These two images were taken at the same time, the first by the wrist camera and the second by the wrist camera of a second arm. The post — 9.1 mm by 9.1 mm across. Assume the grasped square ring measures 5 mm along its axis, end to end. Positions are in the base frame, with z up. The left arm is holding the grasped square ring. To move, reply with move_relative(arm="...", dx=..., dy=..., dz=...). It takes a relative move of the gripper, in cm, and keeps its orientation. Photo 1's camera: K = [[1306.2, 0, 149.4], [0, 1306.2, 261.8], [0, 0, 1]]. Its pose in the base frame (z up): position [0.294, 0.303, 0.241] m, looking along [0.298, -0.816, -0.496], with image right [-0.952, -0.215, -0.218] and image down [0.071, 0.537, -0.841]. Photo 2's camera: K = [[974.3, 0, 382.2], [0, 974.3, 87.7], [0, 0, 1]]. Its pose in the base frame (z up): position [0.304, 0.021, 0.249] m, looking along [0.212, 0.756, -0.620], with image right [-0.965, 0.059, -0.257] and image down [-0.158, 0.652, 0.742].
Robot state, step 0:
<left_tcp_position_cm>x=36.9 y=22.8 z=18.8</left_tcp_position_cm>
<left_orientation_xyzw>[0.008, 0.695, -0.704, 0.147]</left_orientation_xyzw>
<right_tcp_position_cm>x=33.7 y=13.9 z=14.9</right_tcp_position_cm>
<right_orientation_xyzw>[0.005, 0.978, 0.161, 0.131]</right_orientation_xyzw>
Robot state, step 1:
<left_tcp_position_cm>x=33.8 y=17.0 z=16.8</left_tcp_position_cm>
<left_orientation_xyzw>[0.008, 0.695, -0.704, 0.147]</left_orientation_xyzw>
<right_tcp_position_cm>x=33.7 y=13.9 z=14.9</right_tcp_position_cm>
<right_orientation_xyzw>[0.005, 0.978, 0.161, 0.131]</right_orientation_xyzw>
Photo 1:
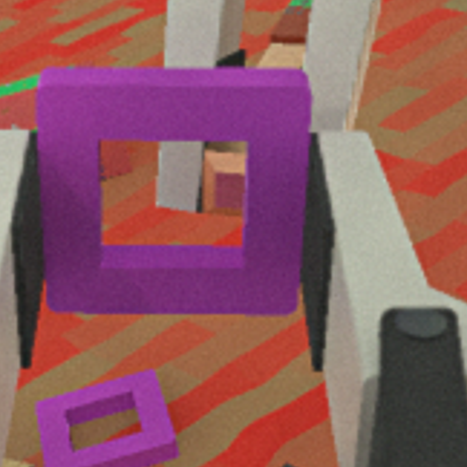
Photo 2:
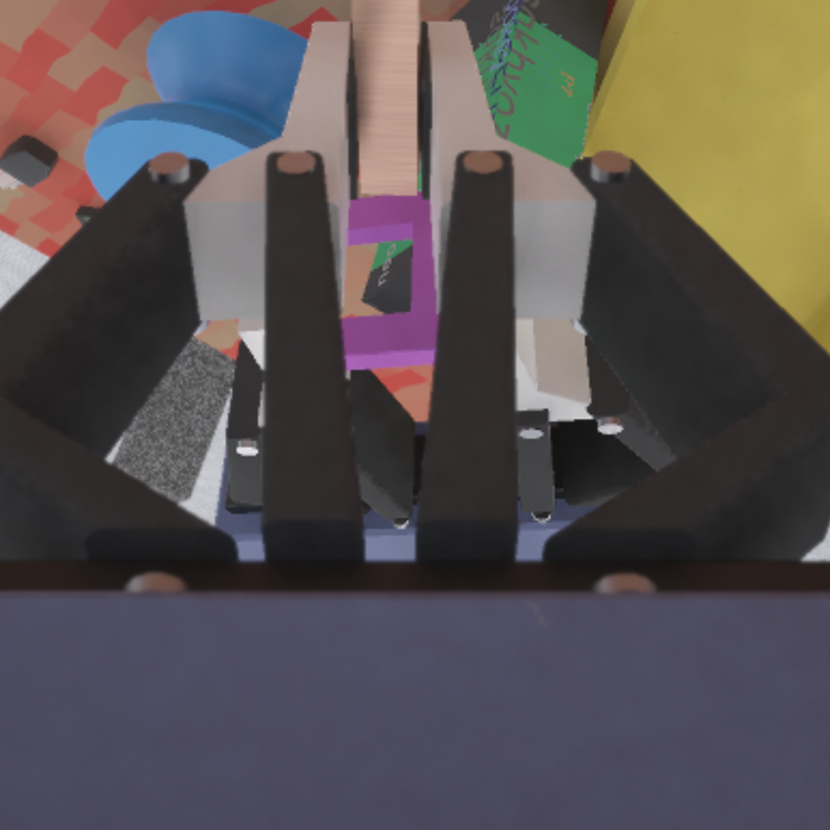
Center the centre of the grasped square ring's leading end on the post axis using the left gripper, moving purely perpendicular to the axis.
move_relative(arm="left", dx=-0.3, dy=0.1, dz=-0.7)
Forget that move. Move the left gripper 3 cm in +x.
move_relative(arm="left", dx=3.0, dy=0.0, dz=0.0)
